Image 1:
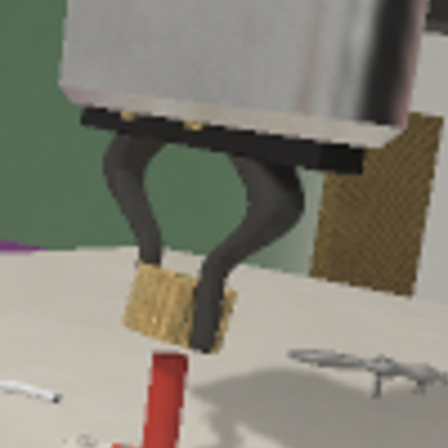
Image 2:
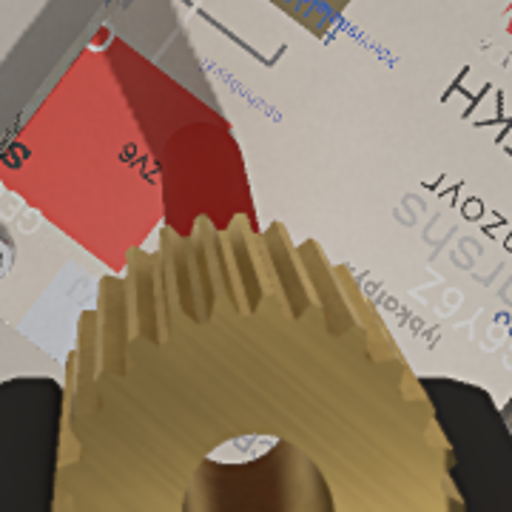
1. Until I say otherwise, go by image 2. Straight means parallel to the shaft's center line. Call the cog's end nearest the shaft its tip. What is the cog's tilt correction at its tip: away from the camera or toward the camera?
The tip needs 10.7° toward the camera.
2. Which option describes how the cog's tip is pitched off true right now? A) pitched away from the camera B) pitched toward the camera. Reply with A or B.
A
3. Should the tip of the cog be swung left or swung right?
It should be swung right.
